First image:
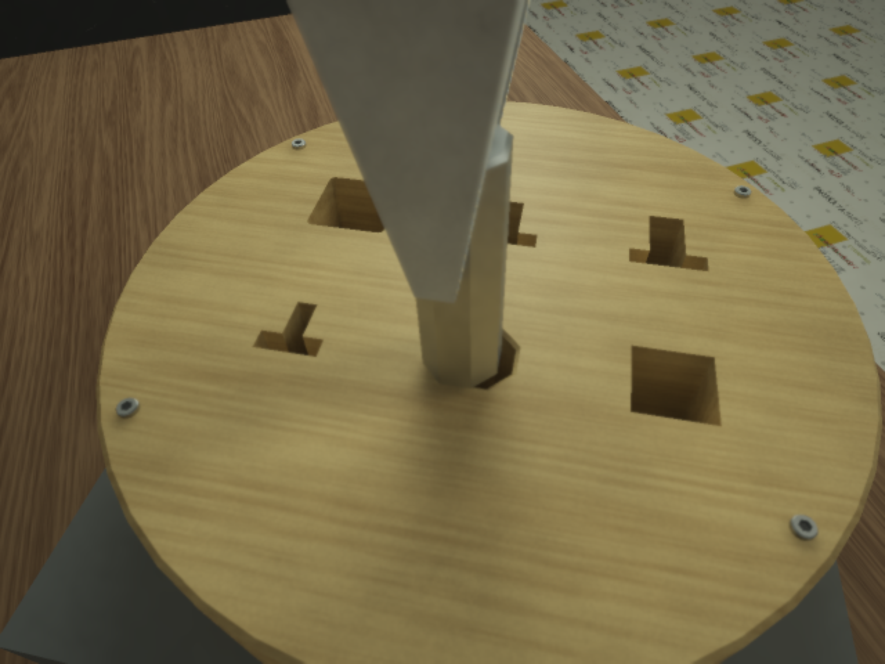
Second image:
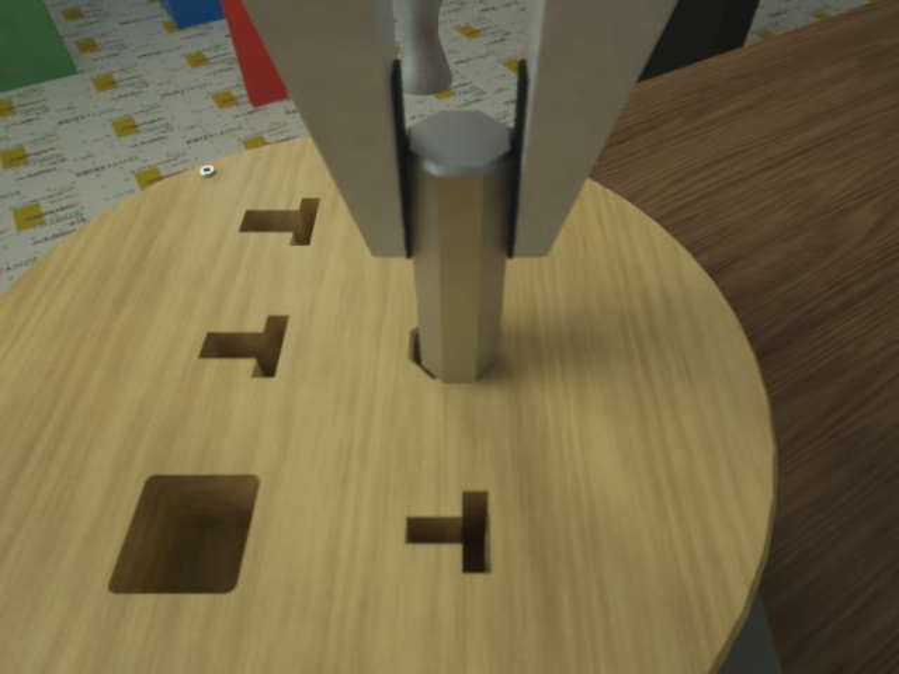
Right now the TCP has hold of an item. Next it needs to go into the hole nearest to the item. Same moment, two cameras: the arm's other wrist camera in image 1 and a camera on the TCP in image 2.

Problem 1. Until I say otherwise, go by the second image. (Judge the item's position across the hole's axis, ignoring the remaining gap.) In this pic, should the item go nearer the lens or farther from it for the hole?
Farther

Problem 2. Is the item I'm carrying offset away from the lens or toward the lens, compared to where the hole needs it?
It's offset toward the lens.

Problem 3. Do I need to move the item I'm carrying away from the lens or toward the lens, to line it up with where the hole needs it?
I need to move it away from the lens.

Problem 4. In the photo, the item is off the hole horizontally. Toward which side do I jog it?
The left side

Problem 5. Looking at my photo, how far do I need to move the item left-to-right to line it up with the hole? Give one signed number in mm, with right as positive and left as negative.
-2.3 mm
